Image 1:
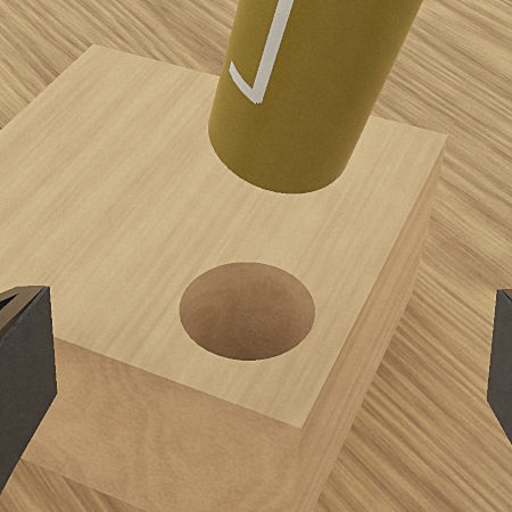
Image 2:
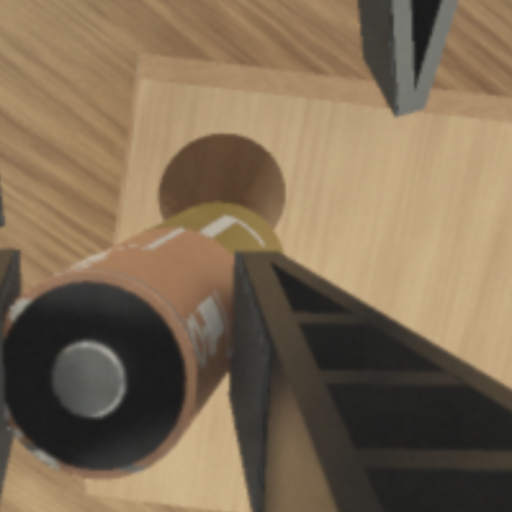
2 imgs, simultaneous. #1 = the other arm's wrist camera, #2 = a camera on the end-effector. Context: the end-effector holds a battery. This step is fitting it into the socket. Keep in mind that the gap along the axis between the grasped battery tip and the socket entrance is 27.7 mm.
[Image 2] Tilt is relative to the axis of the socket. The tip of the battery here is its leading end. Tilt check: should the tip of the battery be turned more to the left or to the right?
left

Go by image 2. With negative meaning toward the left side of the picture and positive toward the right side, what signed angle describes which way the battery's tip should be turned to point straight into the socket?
-14°

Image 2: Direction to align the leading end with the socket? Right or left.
Right

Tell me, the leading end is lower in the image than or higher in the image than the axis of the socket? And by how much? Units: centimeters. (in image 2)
Lower, 0.41 cm

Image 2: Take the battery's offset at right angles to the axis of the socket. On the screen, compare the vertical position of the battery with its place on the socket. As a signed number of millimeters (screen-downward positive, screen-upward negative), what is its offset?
+4.1 mm

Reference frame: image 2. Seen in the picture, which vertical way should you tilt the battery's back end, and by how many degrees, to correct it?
Down, 7°
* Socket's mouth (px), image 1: [247, 308]
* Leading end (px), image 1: [278, 138]
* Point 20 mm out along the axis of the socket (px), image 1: [250, 202]
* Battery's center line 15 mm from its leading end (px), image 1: [311, 47]
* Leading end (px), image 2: [219, 269]
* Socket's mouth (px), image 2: [221, 196]
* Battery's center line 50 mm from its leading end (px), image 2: [132, 342]
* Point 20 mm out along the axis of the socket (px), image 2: [232, 226]
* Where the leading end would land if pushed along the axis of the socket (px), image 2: [206, 221]
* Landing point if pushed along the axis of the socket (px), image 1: [269, 293]
